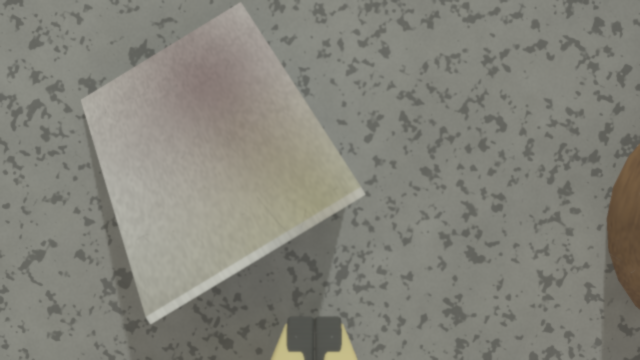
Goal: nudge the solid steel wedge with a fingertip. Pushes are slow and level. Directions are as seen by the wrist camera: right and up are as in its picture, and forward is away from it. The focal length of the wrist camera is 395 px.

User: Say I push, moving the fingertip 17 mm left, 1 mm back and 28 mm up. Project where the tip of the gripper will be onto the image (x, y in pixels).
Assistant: (250, 220)

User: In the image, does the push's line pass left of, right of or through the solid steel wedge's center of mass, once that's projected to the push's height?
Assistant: Through it

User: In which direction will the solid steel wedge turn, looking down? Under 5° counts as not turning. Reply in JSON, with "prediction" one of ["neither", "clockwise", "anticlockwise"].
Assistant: {"prediction": "neither"}

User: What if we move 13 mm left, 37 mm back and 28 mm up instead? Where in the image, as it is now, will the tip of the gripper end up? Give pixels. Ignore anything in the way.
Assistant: (233, 241)

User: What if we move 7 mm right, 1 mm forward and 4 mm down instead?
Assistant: (341, 337)
